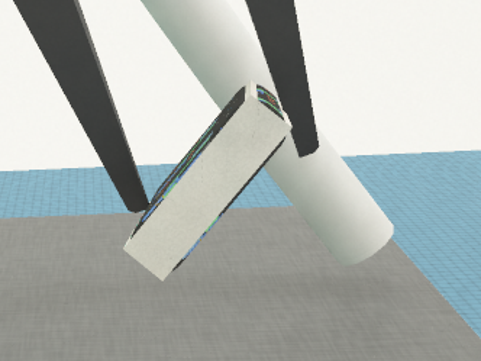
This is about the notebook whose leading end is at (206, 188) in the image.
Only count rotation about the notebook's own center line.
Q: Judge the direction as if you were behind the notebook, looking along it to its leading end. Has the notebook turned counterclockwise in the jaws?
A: no
